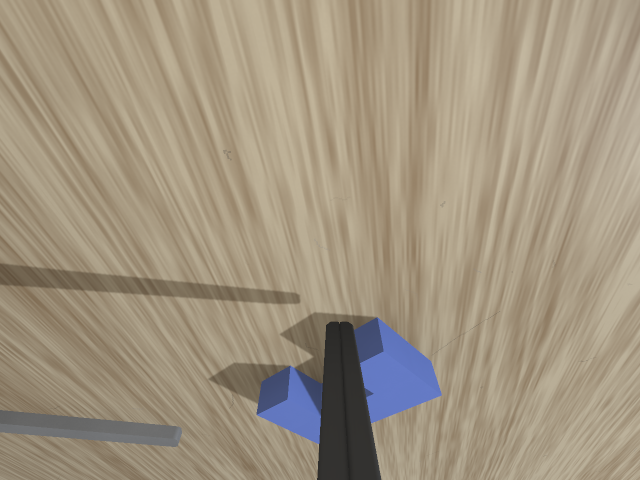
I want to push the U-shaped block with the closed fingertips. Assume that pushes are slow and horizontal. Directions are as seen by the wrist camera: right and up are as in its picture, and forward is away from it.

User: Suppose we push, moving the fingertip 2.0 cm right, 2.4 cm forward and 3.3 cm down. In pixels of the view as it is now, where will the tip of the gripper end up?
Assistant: (377, 379)

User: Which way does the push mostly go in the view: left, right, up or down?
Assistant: down

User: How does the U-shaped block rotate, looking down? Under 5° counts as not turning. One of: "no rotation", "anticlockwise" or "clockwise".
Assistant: clockwise

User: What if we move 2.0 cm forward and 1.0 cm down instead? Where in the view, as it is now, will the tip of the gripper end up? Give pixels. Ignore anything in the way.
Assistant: (336, 336)

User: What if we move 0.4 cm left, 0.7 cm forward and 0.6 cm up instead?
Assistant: (328, 308)
